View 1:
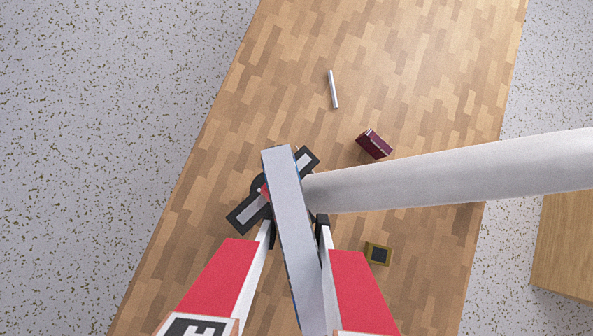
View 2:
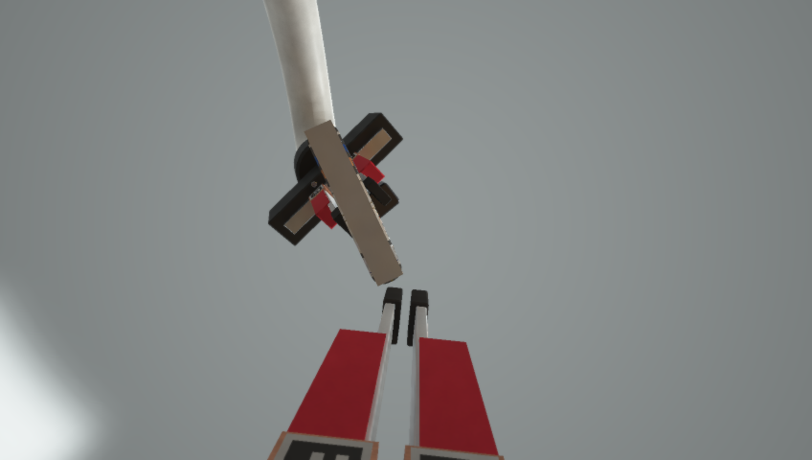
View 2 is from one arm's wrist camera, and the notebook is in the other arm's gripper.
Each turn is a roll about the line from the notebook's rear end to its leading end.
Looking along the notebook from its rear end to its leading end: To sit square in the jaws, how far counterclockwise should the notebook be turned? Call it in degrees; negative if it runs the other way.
-20

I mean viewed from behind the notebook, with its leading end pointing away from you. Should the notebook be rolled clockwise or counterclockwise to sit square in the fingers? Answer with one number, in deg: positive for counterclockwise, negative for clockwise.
-20

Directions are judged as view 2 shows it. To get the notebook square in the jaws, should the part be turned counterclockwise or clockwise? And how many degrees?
Counterclockwise, 20°
